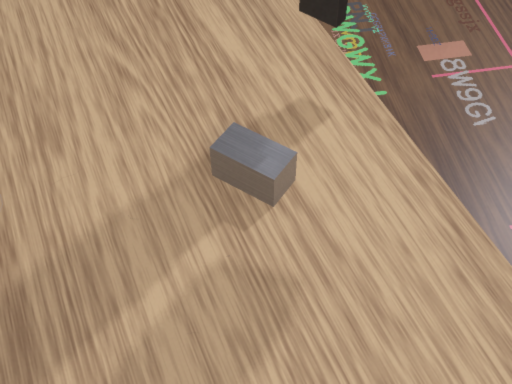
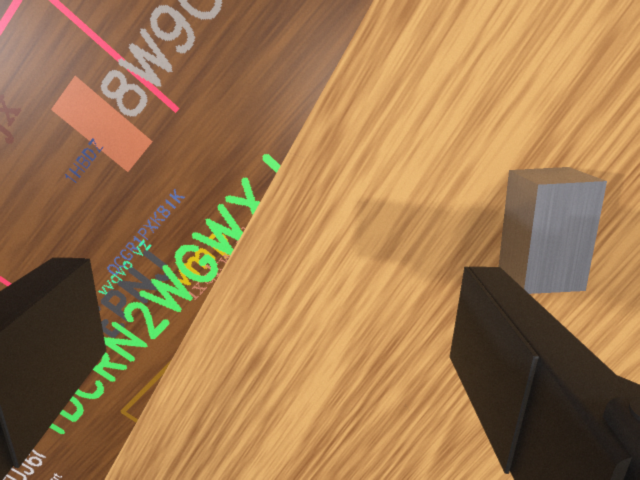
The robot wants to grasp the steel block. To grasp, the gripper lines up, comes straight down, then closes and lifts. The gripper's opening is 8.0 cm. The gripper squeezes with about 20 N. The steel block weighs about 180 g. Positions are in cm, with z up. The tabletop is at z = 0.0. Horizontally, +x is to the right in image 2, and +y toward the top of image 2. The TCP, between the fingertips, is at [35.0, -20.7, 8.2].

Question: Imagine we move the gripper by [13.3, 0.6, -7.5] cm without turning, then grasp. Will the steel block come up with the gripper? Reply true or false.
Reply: false
